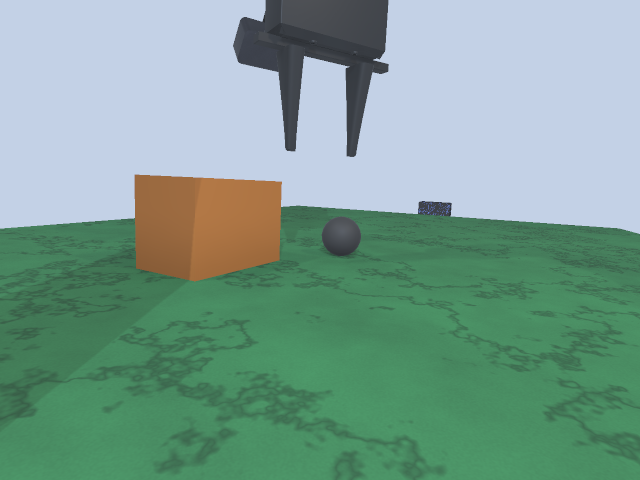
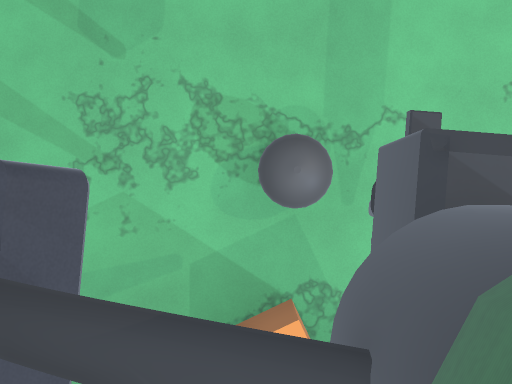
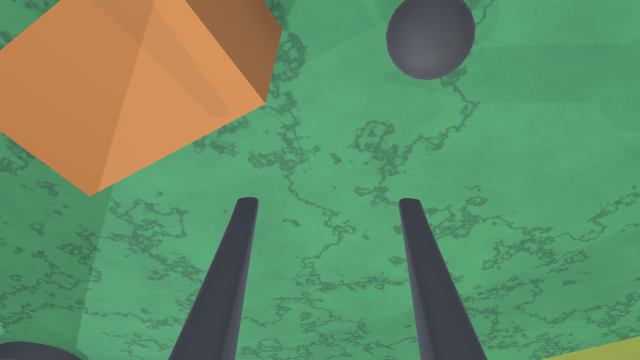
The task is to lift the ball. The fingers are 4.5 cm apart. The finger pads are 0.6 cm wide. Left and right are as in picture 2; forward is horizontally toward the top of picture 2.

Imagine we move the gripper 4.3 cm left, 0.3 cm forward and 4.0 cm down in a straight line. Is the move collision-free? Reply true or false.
false
